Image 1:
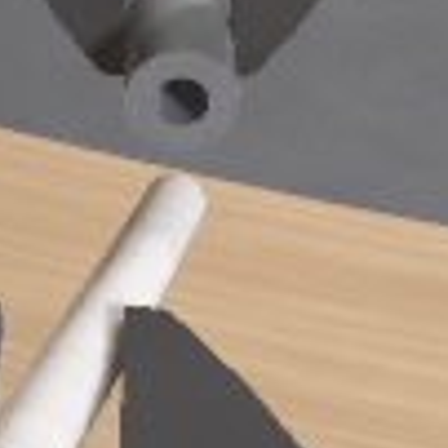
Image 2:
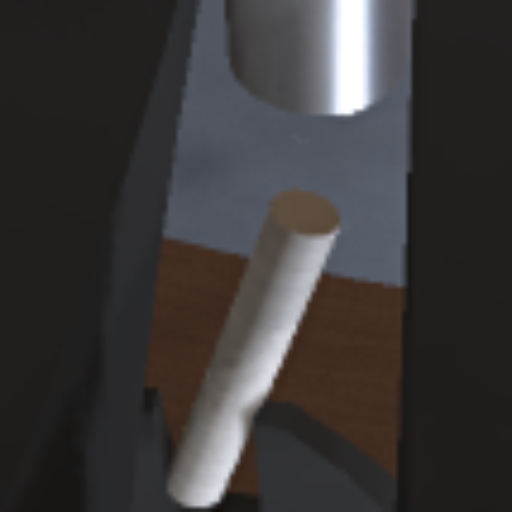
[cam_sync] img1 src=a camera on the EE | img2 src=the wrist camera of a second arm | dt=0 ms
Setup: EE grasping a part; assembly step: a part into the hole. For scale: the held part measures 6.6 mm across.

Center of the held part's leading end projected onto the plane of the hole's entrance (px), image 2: (303,53)
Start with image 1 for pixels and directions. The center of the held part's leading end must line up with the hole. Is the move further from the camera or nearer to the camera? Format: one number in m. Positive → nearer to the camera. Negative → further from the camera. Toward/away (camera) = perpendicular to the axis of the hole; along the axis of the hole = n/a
-0.0003
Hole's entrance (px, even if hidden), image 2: (318,53)
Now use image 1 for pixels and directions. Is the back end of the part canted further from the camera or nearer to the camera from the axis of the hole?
Nearer
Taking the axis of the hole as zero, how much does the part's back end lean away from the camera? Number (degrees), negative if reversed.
-10.9
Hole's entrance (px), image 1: (181,102)
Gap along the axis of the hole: 0.0219 m
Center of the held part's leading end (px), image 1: (175,200)
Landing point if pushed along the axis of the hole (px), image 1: (172,100)
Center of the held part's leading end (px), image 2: (305,213)
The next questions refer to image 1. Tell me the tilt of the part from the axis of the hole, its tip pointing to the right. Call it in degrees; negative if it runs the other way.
14.1
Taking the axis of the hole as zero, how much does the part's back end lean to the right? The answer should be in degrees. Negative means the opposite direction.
-14.1
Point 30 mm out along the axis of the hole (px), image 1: (188,247)
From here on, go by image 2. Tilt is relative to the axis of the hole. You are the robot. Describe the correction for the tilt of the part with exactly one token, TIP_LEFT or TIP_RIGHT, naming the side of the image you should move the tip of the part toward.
TIP_LEFT
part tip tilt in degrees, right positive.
15.6
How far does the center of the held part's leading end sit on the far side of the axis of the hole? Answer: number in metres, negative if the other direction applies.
-0.0001
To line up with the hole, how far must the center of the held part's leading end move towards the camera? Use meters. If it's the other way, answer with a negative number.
-0.0001
